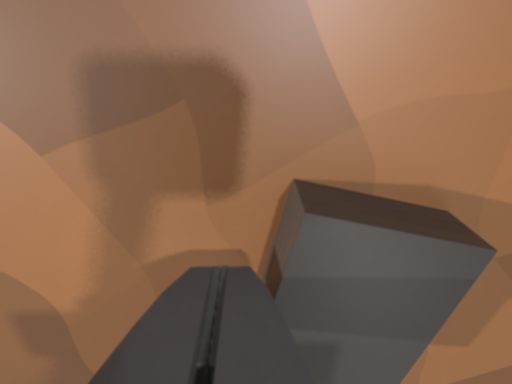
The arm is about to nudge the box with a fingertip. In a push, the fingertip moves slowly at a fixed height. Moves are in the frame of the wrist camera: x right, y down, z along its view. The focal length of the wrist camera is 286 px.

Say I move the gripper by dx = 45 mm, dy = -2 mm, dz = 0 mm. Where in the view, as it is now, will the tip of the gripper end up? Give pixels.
(357, 274)

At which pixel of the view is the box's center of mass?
(346, 294)

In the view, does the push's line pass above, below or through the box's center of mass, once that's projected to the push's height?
Above it

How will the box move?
It slides, and turns clockwise by about 15° (seen from above).
